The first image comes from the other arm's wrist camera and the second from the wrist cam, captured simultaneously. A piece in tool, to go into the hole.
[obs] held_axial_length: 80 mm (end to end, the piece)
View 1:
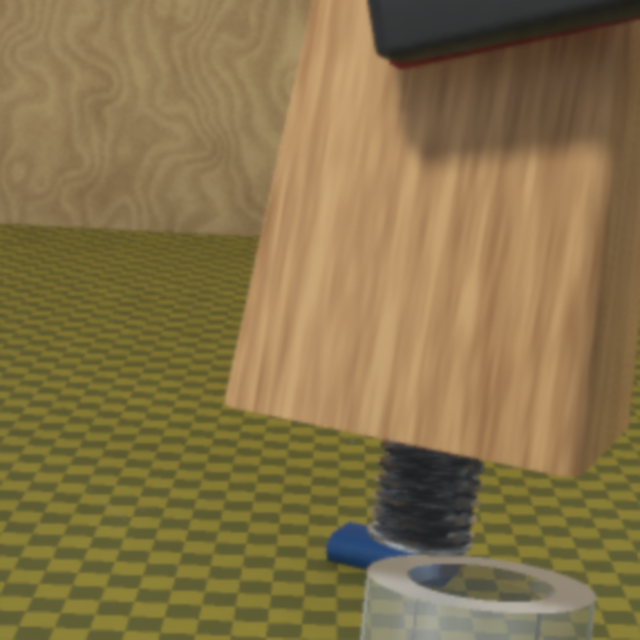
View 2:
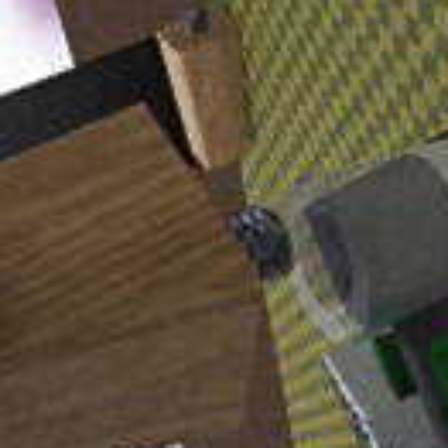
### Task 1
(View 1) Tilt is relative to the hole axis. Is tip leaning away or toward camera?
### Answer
away

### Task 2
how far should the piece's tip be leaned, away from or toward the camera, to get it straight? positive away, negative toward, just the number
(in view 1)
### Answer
-3°

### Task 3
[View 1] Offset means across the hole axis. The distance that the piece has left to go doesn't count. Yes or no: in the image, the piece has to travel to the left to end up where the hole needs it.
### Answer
No

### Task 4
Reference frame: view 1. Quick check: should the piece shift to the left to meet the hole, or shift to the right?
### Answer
It should shift to the right.

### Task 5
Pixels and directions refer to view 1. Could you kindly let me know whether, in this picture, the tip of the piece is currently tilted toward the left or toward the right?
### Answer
The tip is tilted toward the left.

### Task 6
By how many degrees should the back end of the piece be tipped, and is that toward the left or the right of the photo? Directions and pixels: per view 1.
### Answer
3°, toward the left.
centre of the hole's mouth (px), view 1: [480, 582]
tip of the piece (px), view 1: [419, 540]
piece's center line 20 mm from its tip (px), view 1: [452, 327]
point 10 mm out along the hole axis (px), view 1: [492, 474]
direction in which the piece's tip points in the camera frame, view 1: [-0.14, 0.98, 0.14]
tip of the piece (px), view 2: [276, 238]
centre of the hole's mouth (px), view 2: [322, 260]
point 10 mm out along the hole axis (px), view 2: [247, 280]
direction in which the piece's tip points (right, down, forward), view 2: [0.93, -0.32, 0.19]
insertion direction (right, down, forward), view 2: [0.95, -0.25, 0.18]
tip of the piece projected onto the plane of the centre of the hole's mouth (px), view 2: [299, 232]
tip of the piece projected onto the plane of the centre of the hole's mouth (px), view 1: [416, 574]
